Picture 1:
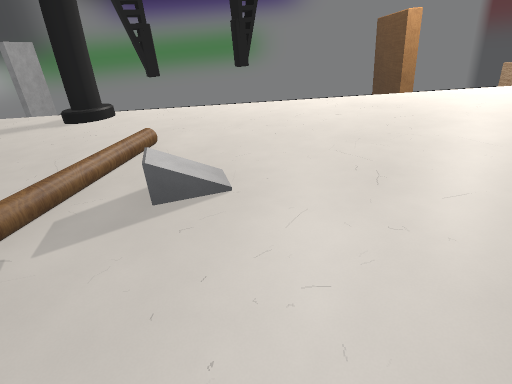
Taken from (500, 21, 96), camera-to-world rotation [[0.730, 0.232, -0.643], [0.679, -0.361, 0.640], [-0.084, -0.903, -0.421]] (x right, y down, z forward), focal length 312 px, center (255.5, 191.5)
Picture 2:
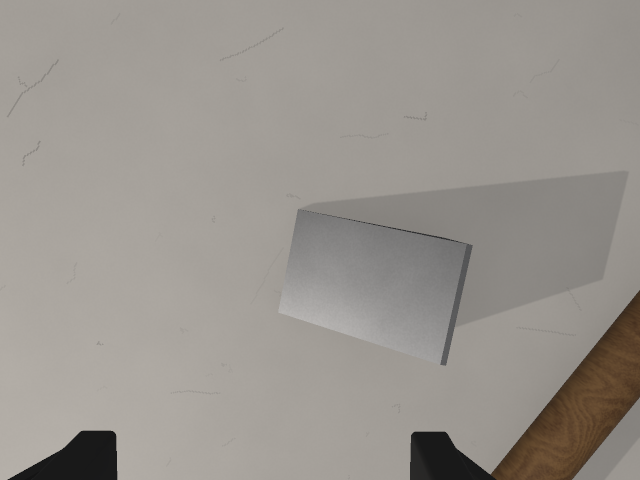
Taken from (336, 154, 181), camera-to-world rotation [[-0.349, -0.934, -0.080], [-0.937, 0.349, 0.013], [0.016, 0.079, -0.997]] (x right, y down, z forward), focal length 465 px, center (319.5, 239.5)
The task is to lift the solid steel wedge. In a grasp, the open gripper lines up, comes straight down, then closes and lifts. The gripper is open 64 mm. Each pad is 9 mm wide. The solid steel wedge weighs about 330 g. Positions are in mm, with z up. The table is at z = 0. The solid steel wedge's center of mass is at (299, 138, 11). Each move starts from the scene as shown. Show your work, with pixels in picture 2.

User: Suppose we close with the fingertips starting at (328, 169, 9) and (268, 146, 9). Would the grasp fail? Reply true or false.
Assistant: Open fingertips: (281, 238) and (392, 365)
Their height above the table: 9 mm
Way in: clear.
The fingers overlap it by 15 mm from their tips.
They meet a corner or a slope.
That's too steep for friction to hold.
Answer: true

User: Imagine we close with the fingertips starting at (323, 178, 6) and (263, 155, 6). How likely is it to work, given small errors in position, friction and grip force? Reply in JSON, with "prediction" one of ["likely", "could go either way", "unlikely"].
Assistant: Open fingertips: (264, 258) and (374, 382)
Their height above the table: 6 mm
Way in: clear.
The fingers overlap it by 10 mm from their tips.
They meet a corner or a slope.
That's too steep for friction to hold.
Answer: {"prediction": "unlikely"}
